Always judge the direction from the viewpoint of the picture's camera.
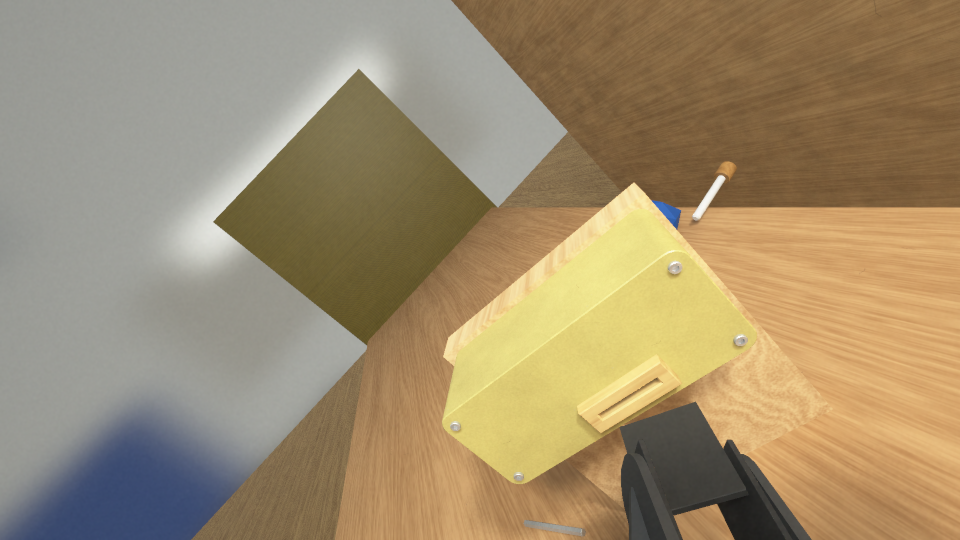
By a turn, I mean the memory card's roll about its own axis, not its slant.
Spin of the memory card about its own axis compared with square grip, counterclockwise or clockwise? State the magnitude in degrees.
Counterclockwise, 28°

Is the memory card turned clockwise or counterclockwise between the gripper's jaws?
Counterclockwise
